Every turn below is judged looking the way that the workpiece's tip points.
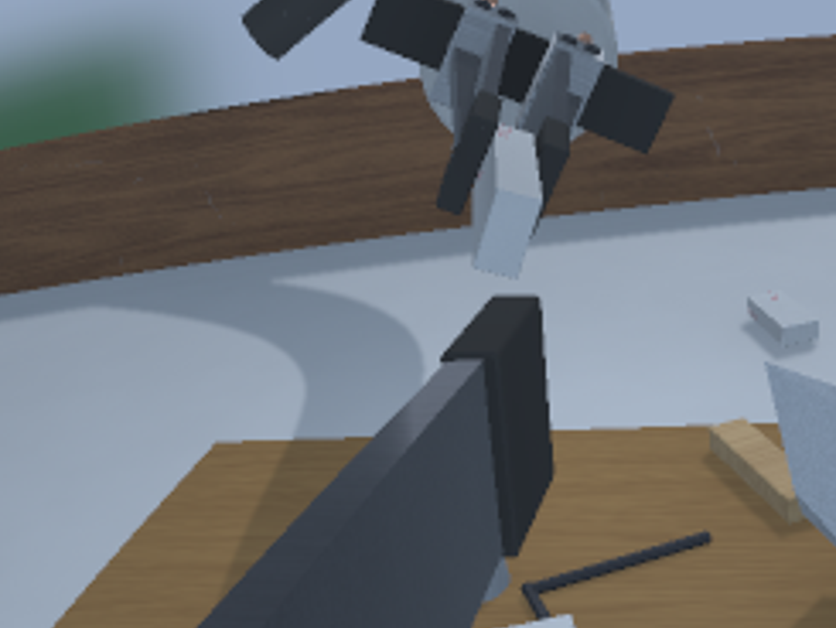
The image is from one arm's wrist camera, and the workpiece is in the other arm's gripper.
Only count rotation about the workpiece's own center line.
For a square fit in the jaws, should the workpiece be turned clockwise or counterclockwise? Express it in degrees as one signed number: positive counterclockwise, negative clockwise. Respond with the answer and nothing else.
+5.4
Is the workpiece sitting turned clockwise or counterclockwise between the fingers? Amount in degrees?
Clockwise, 5.4°
